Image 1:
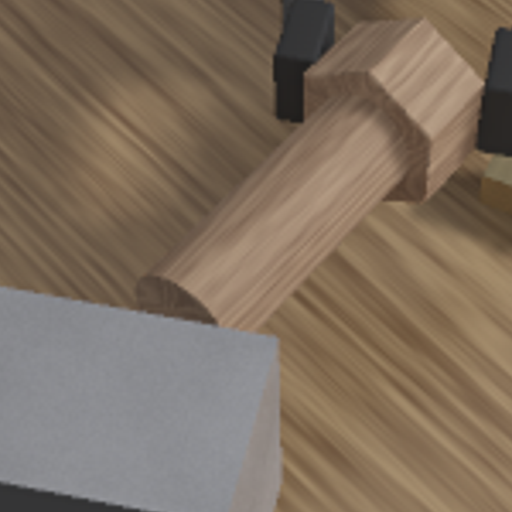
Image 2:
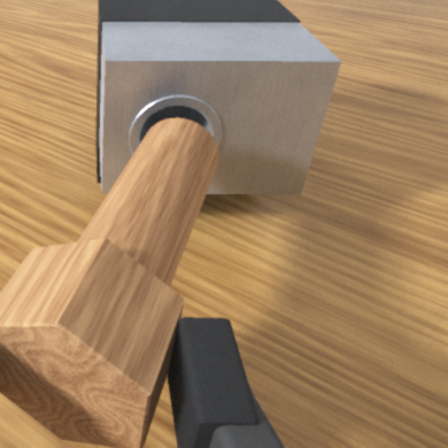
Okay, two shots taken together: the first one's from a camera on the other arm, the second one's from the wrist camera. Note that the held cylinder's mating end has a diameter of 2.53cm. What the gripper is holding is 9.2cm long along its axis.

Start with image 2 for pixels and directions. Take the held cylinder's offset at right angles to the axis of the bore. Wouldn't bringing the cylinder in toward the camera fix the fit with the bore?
No
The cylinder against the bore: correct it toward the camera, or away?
away
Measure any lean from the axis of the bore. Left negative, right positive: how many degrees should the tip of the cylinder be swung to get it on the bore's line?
-23°
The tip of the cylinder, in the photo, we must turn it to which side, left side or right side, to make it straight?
left
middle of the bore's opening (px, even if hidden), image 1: [158, 392]
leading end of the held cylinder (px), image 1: [181, 323]
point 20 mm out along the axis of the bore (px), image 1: [184, 316]
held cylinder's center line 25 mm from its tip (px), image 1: [253, 251]
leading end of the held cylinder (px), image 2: [180, 152]
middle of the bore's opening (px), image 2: [175, 138]
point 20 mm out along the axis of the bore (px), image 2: [184, 169]
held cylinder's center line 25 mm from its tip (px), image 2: [158, 195]
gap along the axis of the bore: 16 mm
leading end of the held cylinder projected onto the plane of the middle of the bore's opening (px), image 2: [173, 128]
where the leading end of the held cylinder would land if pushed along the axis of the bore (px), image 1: [161, 383]
